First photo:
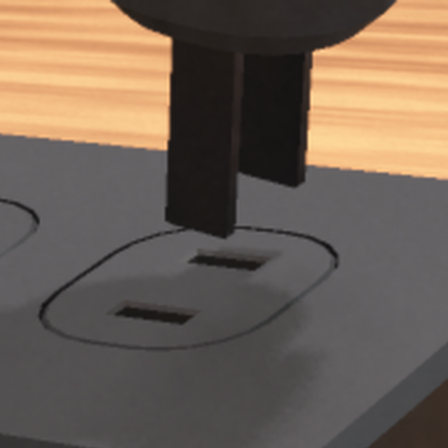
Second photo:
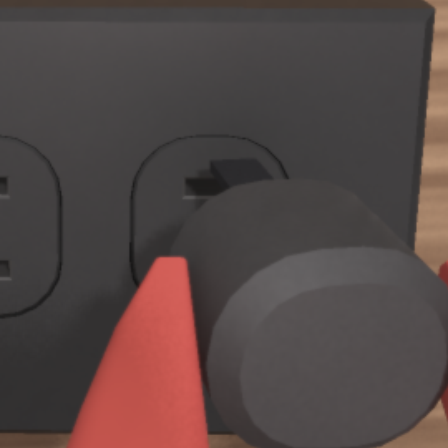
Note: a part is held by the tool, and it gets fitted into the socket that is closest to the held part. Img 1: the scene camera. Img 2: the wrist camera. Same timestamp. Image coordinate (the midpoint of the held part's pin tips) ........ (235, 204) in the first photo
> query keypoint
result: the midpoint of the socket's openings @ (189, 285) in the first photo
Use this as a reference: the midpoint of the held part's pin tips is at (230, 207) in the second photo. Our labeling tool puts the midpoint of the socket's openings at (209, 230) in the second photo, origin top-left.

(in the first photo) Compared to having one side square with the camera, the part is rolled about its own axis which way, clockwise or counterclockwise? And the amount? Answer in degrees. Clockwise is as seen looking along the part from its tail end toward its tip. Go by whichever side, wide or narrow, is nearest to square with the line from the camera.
29° clockwise
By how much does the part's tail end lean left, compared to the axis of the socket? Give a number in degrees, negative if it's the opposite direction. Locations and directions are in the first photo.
-8
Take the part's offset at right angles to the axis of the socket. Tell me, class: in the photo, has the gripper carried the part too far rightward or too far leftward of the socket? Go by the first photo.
It has carried it too far rightward.
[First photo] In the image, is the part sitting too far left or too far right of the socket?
Right
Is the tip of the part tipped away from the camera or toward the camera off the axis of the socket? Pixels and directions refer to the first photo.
away
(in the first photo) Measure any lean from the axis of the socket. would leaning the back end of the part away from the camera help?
yes
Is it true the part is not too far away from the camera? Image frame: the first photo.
No
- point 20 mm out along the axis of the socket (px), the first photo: (167, 72)
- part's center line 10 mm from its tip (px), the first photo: (240, 101)
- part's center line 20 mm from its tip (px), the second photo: (273, 268)
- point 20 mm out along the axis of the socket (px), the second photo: (223, 291)
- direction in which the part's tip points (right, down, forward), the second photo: [-0.14, -0.28, 0.95]
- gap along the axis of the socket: 5.8 mm
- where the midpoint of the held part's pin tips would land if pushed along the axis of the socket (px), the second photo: (226, 192)
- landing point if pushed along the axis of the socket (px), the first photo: (241, 264)
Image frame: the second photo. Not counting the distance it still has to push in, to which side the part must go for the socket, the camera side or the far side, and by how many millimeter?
To the far side, 4.9 mm.
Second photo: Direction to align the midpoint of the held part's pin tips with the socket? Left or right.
left
